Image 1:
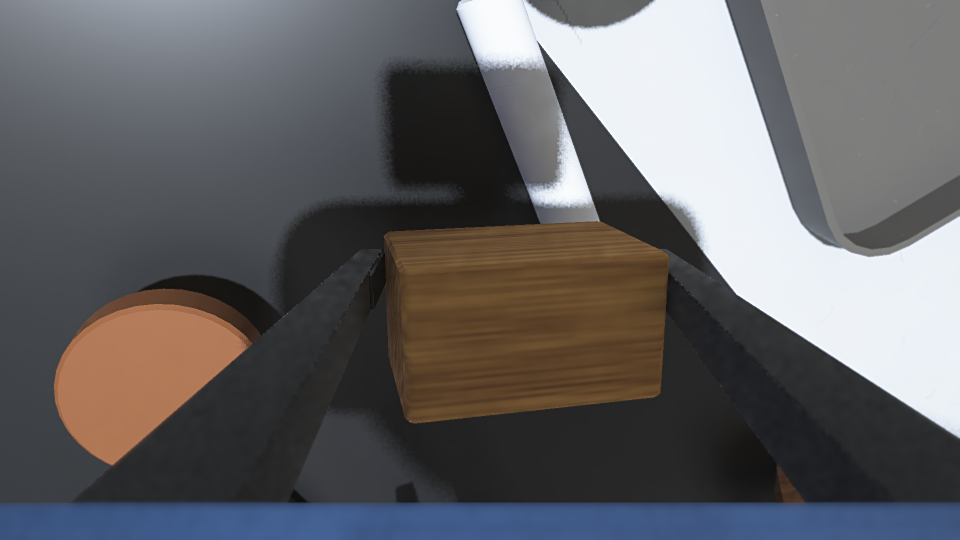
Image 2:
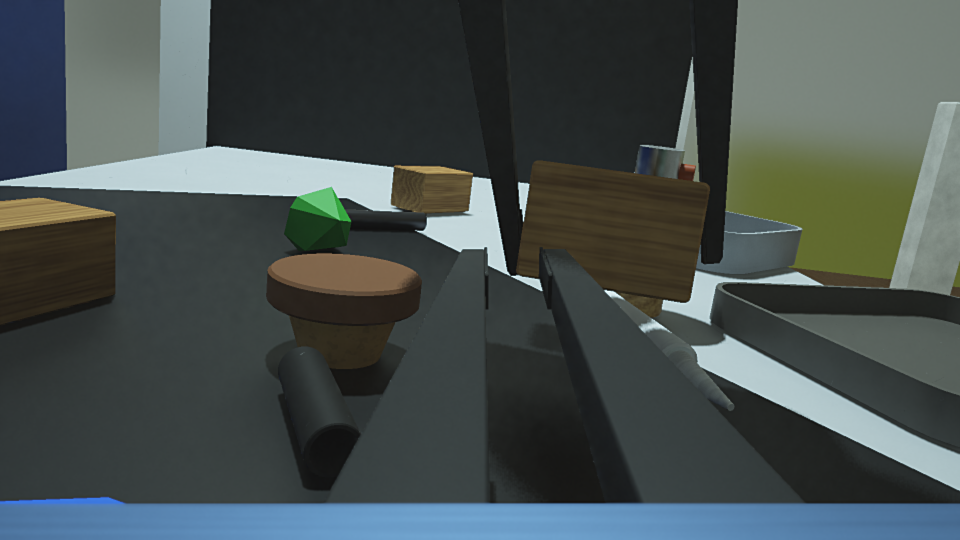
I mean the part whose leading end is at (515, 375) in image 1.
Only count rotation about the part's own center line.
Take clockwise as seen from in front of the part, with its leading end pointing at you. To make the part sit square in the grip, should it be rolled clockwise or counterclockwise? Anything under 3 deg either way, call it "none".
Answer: Counterclockwise
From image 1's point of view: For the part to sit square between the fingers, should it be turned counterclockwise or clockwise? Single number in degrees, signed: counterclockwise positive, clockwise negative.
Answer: -13
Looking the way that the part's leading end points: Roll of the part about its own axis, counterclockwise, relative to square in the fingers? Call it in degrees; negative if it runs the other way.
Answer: 13
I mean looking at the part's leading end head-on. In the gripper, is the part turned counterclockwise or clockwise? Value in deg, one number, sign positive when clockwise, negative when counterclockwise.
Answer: 13
